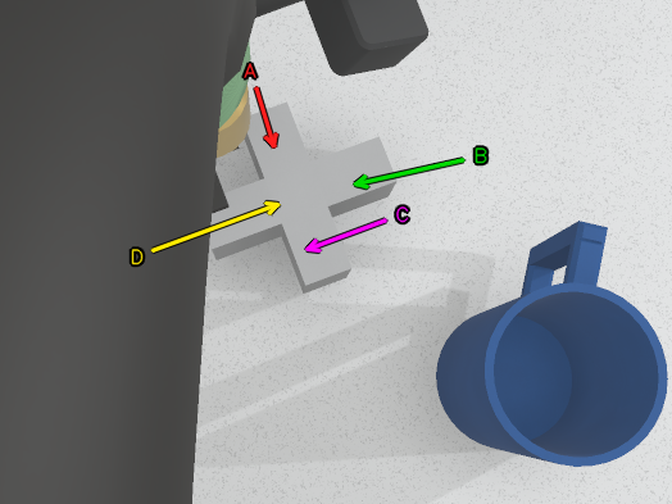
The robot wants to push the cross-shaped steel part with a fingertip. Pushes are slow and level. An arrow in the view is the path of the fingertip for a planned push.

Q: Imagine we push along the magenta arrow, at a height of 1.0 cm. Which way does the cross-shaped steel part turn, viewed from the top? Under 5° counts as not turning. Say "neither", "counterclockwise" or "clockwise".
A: clockwise
